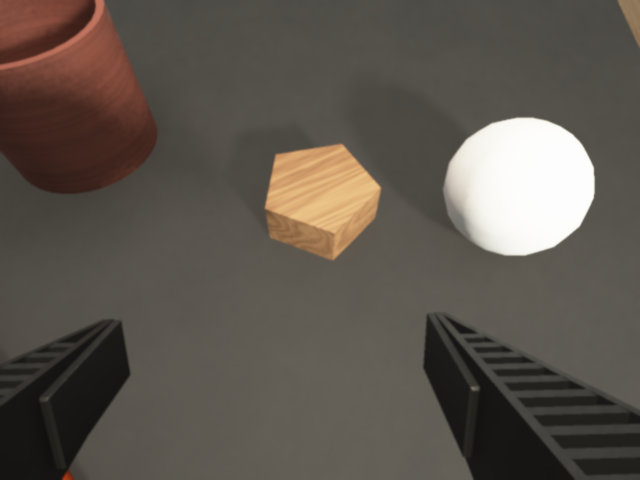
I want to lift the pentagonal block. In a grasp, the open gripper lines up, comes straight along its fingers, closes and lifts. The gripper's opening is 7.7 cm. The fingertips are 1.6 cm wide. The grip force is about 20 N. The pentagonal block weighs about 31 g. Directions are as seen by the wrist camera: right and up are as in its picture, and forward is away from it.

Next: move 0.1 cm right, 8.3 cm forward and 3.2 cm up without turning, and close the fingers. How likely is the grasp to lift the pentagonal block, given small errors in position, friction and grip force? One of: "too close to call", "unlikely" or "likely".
unlikely
